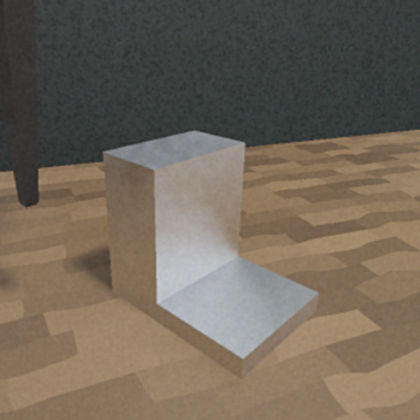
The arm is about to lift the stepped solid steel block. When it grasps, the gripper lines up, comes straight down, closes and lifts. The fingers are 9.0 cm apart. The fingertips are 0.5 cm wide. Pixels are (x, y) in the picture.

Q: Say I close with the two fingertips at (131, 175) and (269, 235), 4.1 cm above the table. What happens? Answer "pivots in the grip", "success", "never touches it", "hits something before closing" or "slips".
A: success
